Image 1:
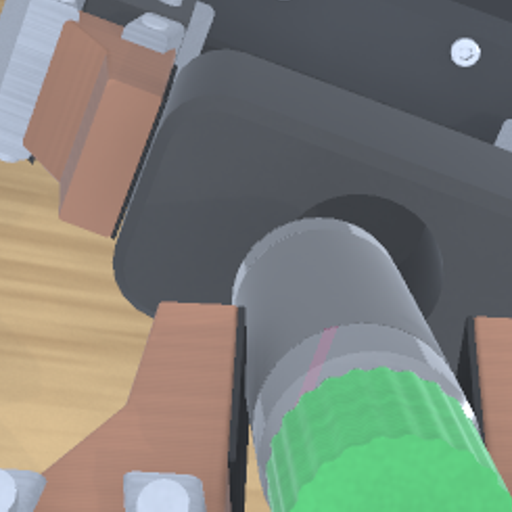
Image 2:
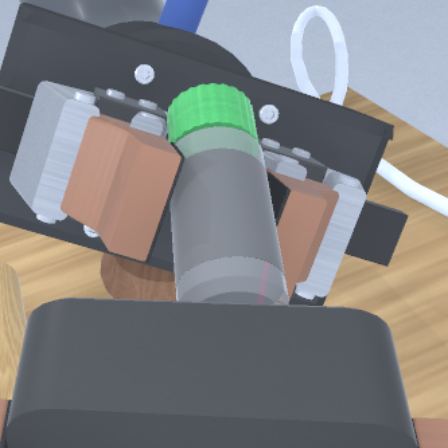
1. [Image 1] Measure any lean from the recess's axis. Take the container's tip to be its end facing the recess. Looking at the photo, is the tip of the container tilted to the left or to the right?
To the left.
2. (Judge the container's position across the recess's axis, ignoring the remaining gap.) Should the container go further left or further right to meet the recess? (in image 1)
right
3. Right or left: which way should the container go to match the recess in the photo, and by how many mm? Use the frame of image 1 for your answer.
Right, 6 mm
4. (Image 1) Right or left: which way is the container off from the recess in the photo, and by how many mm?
Left, 6 mm
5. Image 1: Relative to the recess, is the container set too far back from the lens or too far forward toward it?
Too far forward toward the lens, 2 mm.
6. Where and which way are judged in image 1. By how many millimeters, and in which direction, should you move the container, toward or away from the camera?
2 mm away from the camera
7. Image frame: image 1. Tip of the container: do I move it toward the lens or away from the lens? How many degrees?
Toward the lens, 5°
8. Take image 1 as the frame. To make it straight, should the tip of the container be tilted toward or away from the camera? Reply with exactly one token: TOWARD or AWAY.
TOWARD
